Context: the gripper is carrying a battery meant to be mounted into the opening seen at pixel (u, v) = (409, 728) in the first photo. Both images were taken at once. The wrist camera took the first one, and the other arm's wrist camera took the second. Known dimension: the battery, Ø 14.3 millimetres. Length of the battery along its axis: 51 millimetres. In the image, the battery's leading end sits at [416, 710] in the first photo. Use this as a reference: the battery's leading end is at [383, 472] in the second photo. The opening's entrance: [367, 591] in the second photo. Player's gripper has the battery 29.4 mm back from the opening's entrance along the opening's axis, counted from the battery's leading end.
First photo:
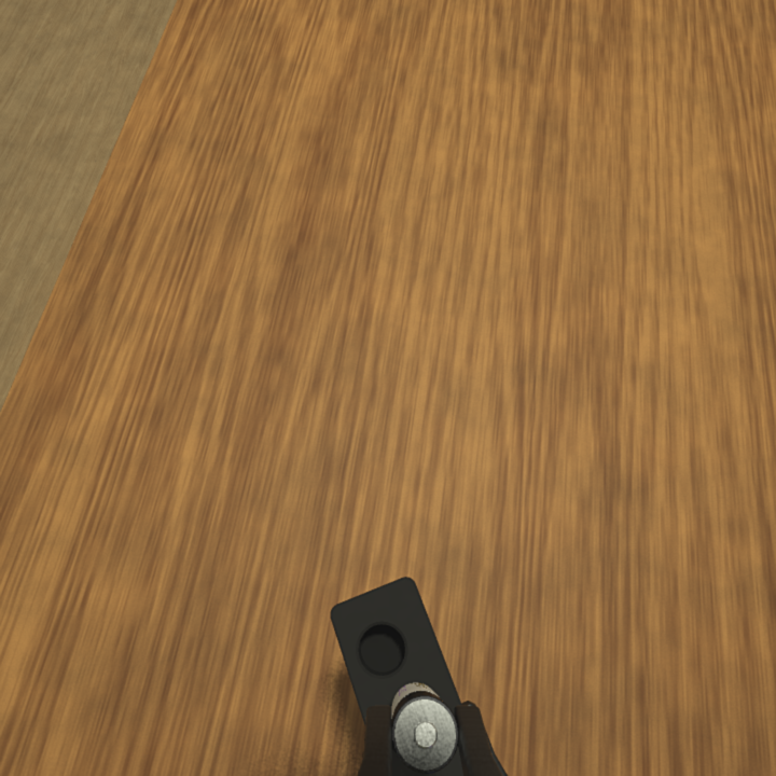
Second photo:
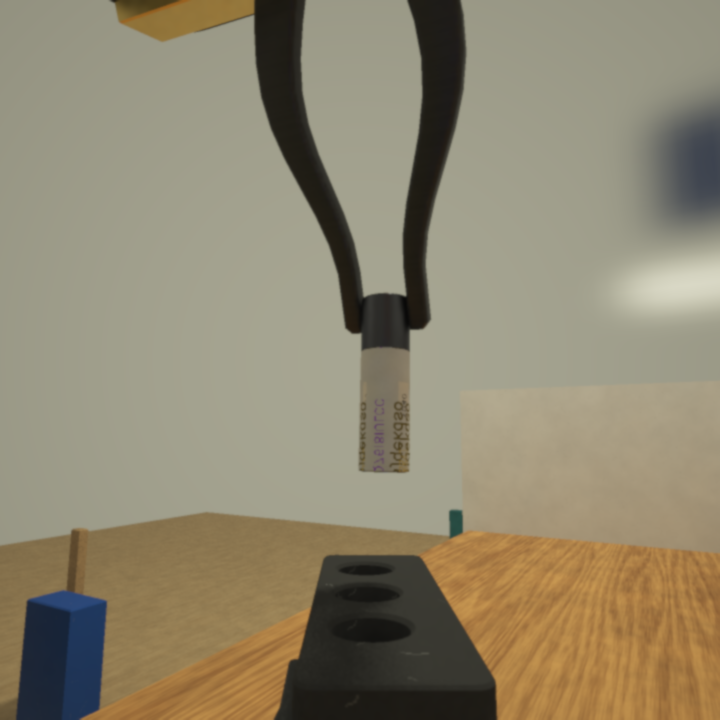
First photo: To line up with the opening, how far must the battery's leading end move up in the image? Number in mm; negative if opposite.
-9.2
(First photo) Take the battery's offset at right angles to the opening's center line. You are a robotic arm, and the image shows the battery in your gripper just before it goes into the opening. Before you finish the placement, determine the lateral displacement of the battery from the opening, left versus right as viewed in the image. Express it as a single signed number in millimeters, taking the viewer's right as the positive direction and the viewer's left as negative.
+1.4 mm
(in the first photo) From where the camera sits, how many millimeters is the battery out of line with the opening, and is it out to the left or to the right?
1.4 mm, to the right
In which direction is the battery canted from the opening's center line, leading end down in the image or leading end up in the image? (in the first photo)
Down
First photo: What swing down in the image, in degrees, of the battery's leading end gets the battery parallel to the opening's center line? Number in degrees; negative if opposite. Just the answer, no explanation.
-2
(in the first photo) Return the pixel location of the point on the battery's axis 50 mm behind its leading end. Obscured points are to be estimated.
[425, 733]
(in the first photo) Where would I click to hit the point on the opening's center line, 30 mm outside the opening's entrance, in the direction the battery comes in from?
[411, 747]
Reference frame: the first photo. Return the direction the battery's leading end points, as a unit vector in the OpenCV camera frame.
[0.01, 0.42, 0.91]
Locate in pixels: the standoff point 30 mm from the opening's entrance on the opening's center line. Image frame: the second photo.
[368, 471]
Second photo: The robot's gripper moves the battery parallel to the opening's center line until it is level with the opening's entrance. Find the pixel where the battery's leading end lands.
[384, 583]
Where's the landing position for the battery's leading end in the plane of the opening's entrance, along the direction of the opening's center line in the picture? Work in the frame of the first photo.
[413, 697]
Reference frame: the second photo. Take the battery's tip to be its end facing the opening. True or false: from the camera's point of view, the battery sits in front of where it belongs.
False
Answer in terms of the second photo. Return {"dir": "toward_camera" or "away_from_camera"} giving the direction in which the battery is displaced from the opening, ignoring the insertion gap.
{"dir": "away_from_camera"}
